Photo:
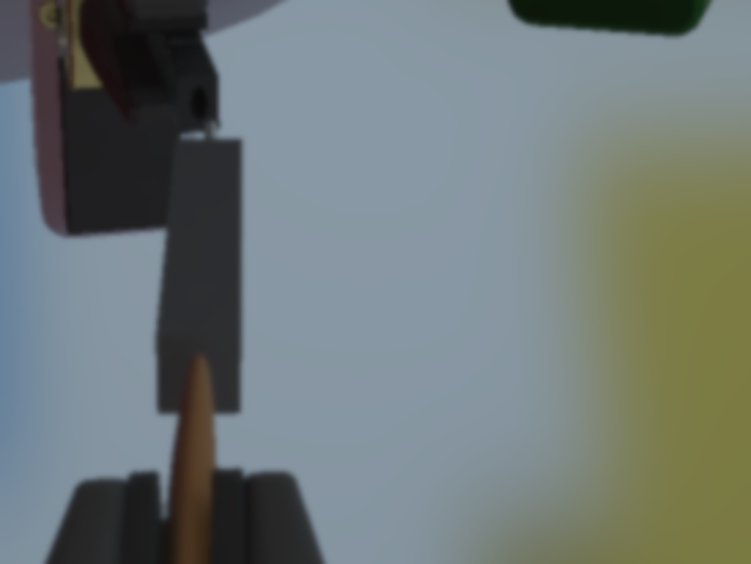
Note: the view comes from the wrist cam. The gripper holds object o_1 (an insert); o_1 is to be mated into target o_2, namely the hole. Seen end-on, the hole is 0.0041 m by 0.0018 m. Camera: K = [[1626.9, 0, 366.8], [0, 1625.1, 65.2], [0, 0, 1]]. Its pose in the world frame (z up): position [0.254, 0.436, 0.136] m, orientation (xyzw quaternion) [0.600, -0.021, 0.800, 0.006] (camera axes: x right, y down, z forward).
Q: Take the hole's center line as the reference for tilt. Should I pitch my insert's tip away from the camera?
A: No.
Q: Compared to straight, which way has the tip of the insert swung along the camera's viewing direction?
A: Away from the camera
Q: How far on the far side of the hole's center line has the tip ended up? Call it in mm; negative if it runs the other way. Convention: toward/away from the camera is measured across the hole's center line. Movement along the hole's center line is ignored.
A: 0.0
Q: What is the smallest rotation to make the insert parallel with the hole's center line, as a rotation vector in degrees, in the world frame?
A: [-3, 9, 0]
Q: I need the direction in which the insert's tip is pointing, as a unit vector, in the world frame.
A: [0.93, 0.32, 0.20]
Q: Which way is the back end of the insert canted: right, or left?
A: It's canted left.
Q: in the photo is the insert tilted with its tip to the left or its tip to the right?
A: right
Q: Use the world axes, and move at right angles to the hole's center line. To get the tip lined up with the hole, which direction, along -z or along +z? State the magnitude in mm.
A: 0.0 mm
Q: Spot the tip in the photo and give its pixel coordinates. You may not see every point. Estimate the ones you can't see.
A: (211, 135)
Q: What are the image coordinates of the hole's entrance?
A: (199, 104)
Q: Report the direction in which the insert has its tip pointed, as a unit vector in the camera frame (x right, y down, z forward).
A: [-0.07, -0.35, 0.93]
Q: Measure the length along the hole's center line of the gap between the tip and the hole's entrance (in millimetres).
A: 8.7 mm
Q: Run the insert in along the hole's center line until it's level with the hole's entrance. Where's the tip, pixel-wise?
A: (199, 103)
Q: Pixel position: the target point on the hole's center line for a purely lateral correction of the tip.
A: (211, 135)
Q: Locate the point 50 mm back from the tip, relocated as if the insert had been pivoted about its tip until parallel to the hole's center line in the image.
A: (309, 391)
